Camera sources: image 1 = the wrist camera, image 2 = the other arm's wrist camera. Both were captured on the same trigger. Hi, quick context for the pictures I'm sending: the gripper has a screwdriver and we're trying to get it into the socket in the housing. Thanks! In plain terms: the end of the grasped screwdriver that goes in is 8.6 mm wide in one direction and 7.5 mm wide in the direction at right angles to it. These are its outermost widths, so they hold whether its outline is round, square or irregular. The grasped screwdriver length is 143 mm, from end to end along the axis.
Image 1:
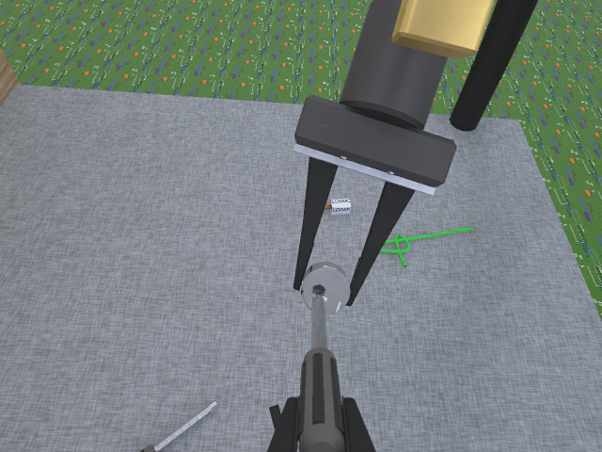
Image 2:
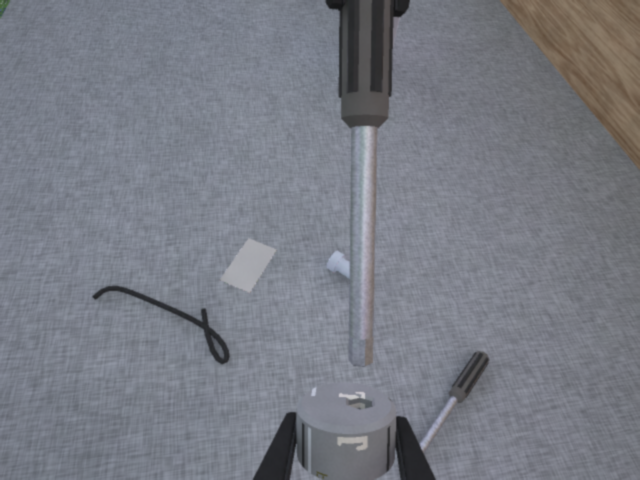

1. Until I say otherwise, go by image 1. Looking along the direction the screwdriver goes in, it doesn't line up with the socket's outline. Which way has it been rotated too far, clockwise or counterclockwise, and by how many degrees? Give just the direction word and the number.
counterclockwise 18
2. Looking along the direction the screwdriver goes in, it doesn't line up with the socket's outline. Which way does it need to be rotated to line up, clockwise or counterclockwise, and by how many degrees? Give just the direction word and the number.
clockwise 18
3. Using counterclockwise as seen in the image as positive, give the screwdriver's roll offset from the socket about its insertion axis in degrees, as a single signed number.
18
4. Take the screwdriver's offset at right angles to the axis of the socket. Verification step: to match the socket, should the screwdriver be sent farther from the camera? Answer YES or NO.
NO
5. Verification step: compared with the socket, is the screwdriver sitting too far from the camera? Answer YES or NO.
YES
